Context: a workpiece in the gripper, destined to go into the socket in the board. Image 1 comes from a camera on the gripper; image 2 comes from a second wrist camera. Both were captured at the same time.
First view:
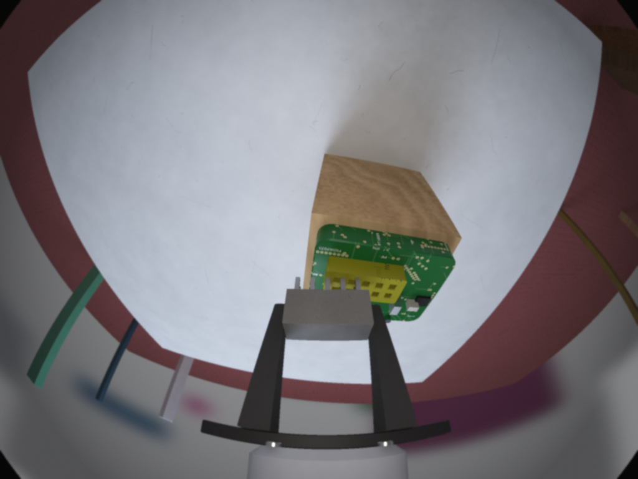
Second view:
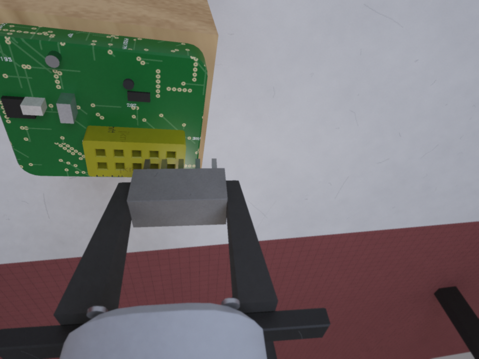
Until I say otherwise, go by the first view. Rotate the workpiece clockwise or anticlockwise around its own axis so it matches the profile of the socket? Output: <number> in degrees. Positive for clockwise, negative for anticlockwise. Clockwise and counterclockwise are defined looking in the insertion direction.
6
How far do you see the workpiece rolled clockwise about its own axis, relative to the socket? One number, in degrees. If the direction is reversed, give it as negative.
-6
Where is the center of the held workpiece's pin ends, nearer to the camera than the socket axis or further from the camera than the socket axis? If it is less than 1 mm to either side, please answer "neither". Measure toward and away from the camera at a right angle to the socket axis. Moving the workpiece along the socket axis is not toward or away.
Nearer
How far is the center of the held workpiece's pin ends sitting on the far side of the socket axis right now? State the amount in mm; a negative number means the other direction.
-6.1
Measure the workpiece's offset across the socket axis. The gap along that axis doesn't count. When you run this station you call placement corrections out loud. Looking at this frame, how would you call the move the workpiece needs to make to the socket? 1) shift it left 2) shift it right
2
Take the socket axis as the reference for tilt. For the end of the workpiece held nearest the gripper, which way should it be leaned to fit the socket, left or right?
left
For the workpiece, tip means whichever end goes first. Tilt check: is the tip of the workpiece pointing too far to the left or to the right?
left
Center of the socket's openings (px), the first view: (364, 288)
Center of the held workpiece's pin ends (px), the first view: (327, 283)
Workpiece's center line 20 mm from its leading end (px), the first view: (327, 314)
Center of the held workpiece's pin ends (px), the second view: (181, 166)
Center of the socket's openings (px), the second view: (136, 160)
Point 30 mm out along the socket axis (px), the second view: (132, 207)
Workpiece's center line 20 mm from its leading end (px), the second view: (180, 195)
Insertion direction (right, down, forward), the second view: [-0.16, -0.69, 0.71]
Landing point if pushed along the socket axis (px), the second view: (181, 165)
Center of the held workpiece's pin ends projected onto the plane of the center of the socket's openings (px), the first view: (327, 281)
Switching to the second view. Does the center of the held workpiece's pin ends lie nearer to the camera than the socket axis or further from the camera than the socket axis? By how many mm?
2.0 mm further
